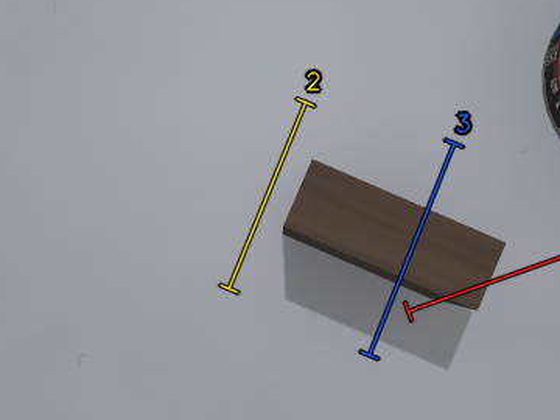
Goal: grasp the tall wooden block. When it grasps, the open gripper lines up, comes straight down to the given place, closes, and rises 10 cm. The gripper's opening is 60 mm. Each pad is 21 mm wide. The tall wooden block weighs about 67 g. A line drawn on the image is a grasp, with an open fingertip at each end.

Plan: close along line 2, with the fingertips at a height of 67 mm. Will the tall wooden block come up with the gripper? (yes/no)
yes
